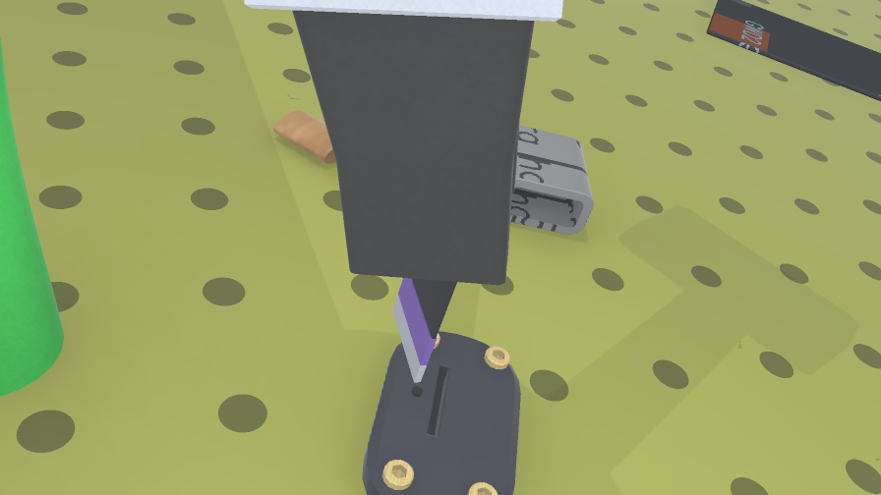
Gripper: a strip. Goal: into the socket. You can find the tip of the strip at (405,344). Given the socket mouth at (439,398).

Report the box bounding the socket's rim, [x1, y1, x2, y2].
[427, 364, 449, 435]
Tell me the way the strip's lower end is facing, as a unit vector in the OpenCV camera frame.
[-0.26, 0.74, 0.62]
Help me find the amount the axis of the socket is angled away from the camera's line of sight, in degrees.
42.6 degrees
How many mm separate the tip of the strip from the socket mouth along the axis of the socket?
11.9 mm
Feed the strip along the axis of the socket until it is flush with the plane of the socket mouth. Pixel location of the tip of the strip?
(390,393)
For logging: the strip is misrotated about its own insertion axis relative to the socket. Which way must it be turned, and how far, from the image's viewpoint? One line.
clockwise 23.6 degrees
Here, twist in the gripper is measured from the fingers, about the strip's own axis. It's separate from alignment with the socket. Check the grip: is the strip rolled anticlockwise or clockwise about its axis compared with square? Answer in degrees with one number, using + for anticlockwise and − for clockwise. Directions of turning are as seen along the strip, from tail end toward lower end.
23.7
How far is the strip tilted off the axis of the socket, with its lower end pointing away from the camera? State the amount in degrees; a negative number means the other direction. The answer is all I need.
1.2
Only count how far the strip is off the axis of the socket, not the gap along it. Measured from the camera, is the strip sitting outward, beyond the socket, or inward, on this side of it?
Inward
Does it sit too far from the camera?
No.
